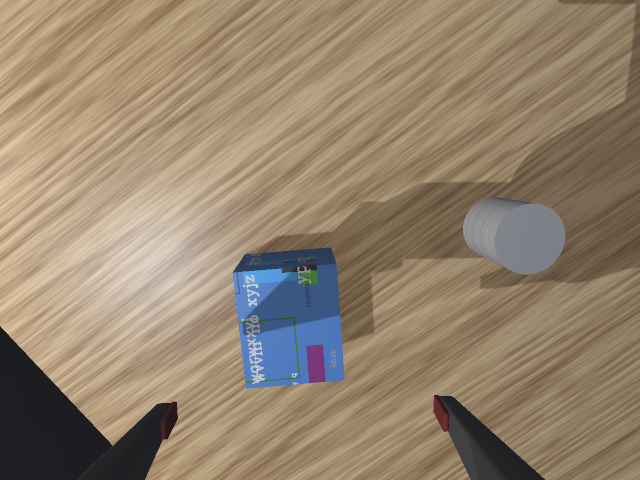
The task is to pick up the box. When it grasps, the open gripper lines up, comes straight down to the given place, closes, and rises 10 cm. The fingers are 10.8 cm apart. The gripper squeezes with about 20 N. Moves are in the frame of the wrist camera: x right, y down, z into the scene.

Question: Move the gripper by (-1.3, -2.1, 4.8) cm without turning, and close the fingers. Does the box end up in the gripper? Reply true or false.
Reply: false

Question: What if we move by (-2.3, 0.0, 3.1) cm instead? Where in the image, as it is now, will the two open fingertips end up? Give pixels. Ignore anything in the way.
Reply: (152, 383) and (369, 378)

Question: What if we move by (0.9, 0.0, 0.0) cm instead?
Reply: (199, 409) and (454, 403)

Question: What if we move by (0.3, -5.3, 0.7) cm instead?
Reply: (190, 282) and (436, 278)

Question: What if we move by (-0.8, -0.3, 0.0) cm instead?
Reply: (158, 401) and (414, 395)
